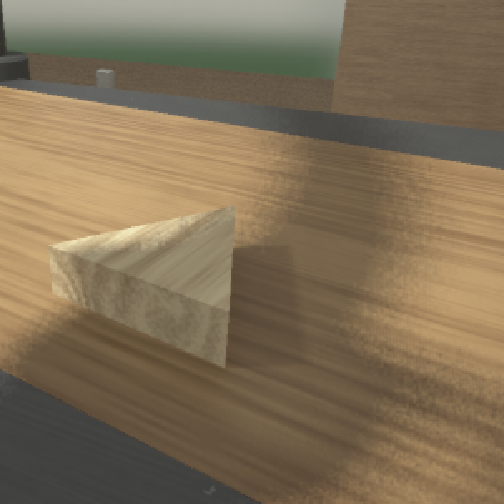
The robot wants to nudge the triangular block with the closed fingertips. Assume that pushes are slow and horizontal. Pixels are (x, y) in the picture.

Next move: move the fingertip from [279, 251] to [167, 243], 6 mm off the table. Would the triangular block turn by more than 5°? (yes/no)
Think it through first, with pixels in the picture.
In the picture, it goes mostly left.
The center of mass is at [171, 272]. Projected to the push's height, it's at [170, 279].
The push's line passes above the center of mass.
Pushing left, above the center of mass, turns it counterclockwise.
Answer: yes
